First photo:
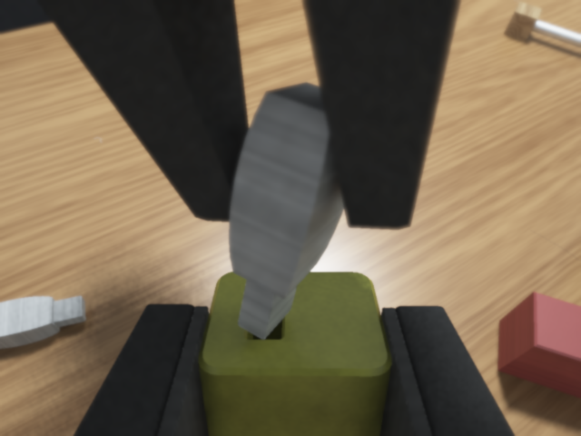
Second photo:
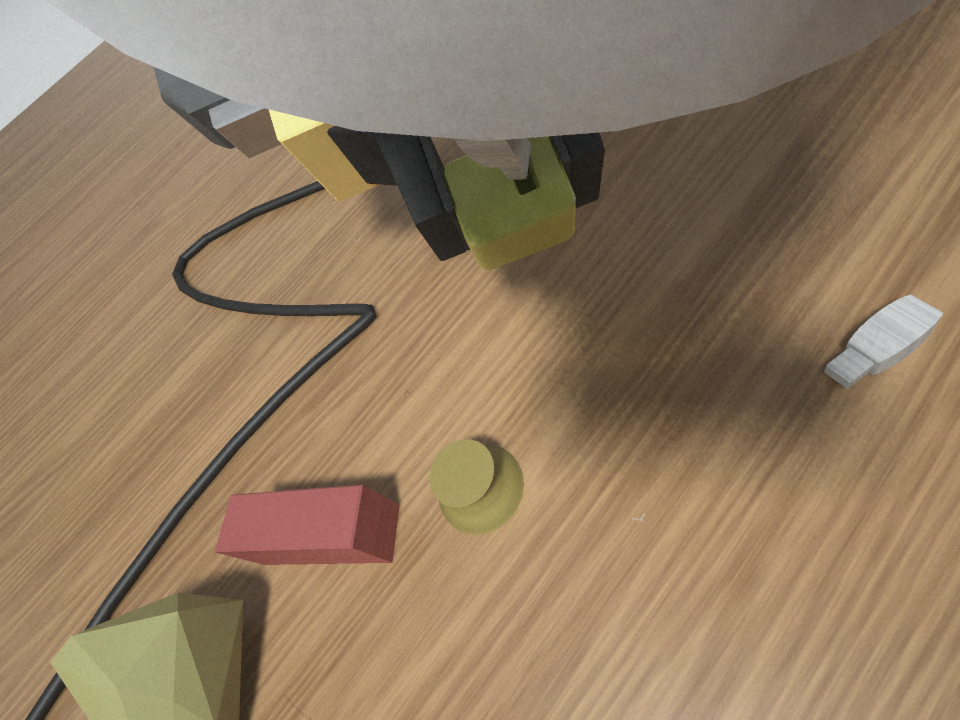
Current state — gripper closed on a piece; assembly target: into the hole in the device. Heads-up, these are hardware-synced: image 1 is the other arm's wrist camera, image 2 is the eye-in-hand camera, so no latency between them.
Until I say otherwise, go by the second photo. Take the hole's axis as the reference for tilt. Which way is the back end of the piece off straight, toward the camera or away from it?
Toward the camera, by 2.4°.
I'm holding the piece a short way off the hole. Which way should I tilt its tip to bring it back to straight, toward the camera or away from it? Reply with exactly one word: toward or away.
toward
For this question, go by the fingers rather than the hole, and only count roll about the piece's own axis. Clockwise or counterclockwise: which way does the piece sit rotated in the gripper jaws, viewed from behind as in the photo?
Clockwise
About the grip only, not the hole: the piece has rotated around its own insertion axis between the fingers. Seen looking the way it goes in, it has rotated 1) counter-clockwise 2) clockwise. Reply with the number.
2
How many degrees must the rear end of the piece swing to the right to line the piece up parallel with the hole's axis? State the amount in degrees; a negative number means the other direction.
11.5
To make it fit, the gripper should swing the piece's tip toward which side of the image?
Left
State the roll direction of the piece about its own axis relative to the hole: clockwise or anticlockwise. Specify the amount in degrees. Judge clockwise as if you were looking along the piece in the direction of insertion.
27.7° clockwise
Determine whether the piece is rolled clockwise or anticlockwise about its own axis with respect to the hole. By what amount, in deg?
27.7° clockwise
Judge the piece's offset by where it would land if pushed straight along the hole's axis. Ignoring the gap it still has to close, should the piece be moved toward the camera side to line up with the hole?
Yes
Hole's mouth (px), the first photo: (265, 316)
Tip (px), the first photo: (264, 317)
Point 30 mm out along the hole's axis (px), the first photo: (258, 94)
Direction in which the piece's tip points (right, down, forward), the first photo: [-0.21, 0.85, 0.49]
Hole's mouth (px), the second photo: (523, 174)
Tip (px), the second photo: (519, 162)
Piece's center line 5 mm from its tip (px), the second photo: (512, 151)
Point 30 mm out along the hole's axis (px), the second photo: (507, 76)
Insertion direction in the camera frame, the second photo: [0.16, 0.15, 0.98]
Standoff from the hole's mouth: 0.15 cm
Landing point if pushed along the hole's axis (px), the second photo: (520, 166)
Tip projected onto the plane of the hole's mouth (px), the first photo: (265, 326)
